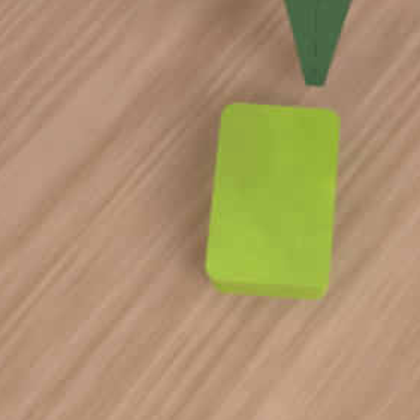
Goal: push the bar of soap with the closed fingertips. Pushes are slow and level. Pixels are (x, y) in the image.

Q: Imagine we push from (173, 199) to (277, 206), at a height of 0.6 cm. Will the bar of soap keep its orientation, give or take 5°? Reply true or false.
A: true

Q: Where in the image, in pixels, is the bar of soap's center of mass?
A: (274, 201)

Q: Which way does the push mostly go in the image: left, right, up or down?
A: right
